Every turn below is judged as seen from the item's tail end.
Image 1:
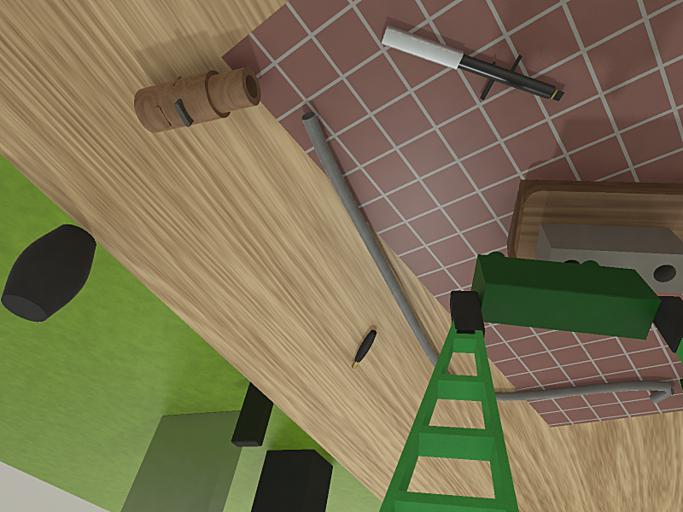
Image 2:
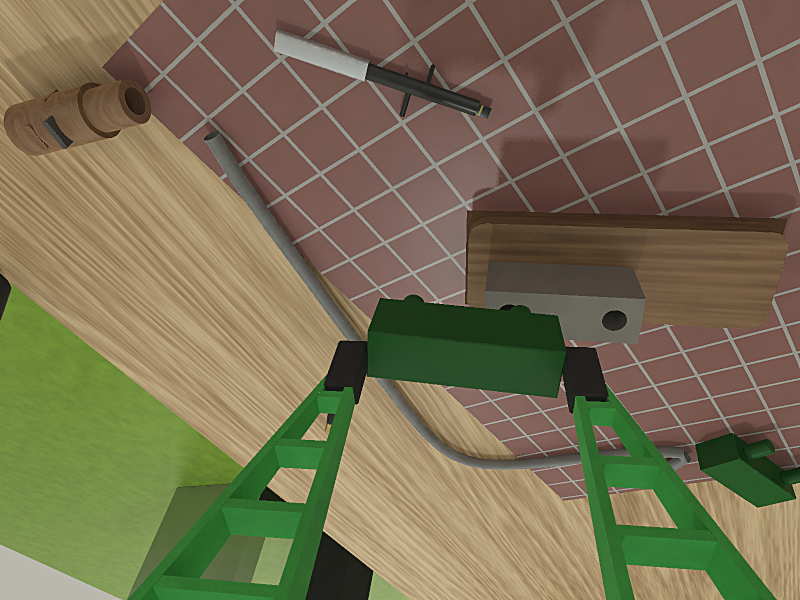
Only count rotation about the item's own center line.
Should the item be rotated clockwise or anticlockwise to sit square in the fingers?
anticlockwise
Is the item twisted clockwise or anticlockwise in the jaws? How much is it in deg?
clockwise, 5°
